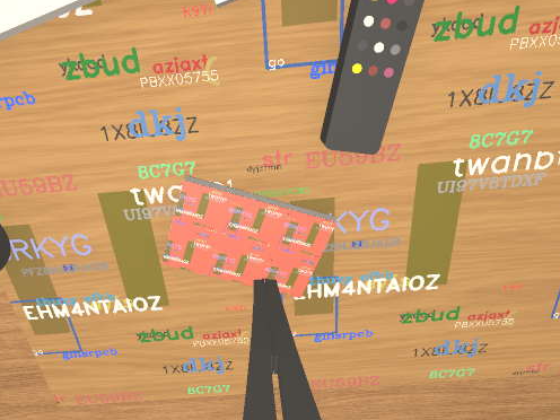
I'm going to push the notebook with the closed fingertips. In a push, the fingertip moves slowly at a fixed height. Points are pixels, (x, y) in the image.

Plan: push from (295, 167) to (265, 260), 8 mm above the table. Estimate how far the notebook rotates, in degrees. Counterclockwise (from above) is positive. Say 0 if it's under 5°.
-32
